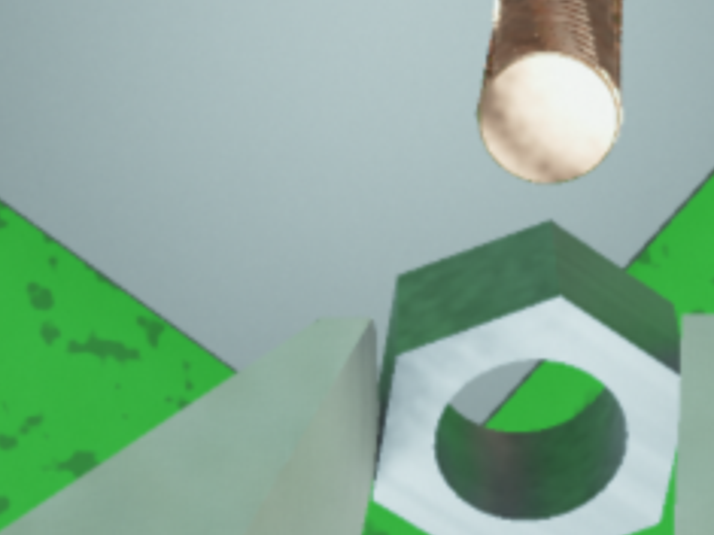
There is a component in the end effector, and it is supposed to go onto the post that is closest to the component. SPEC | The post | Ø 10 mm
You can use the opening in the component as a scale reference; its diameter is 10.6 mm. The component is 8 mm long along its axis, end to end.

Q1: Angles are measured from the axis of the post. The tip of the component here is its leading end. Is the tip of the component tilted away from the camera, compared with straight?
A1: No

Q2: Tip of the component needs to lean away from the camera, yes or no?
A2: Yes

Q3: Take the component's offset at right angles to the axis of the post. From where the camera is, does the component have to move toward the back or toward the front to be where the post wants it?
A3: front

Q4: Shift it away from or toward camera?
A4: Toward

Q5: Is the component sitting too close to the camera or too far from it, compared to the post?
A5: Too far

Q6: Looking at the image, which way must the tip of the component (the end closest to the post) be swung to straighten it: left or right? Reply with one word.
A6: right

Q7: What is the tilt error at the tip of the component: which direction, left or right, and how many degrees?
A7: Left, 6.3°
